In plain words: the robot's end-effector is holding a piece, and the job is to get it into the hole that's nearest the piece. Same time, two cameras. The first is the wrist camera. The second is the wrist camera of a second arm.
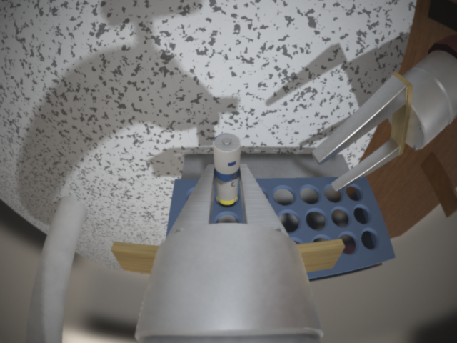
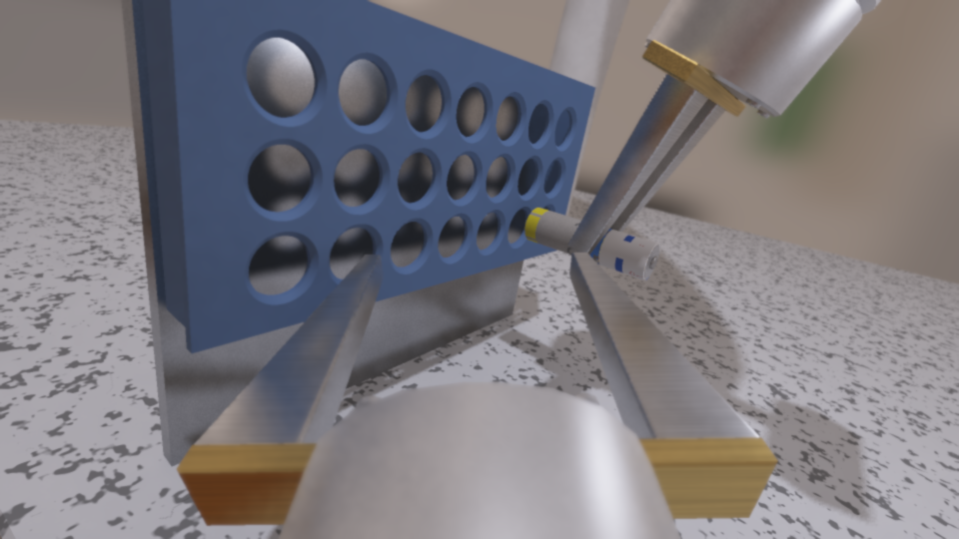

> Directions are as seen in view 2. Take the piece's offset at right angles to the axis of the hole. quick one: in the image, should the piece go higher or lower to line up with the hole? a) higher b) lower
b

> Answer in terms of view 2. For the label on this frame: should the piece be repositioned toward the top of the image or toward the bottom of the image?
Bottom
